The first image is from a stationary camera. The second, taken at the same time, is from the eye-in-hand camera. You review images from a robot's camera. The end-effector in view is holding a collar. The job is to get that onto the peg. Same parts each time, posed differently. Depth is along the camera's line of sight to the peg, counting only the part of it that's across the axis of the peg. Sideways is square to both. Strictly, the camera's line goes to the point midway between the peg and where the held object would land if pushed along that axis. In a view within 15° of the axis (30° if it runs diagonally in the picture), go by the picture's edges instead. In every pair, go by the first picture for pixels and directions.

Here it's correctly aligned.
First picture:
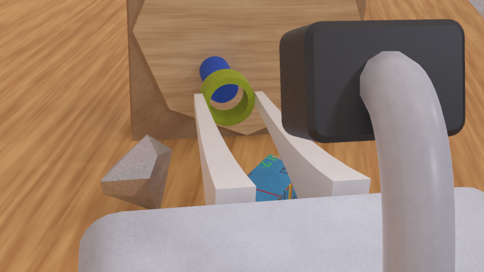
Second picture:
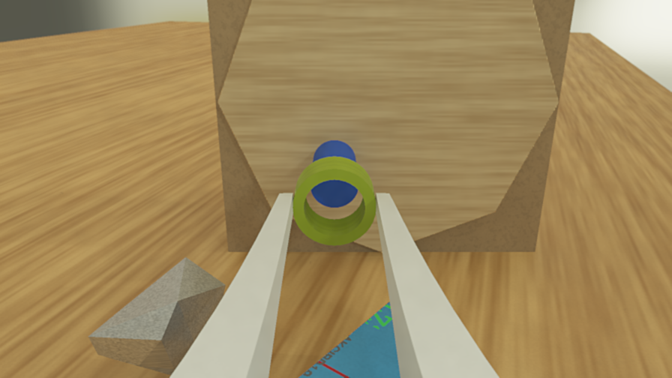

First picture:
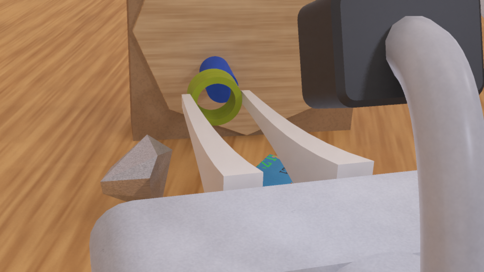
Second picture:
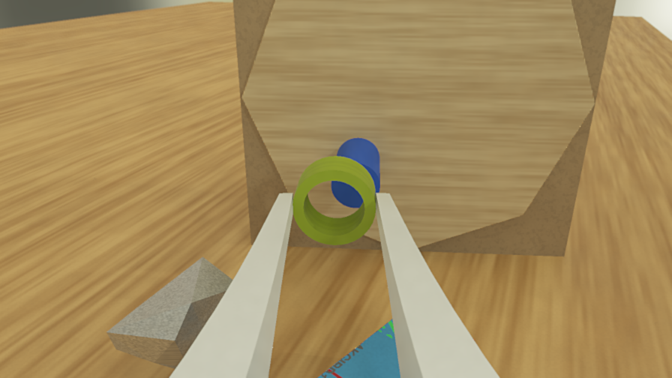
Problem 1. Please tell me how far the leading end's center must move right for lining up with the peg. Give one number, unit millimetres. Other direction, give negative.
5.8
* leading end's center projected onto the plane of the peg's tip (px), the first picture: [210, 89]
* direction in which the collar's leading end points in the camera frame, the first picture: [-0.21, -0.43, 0.88]
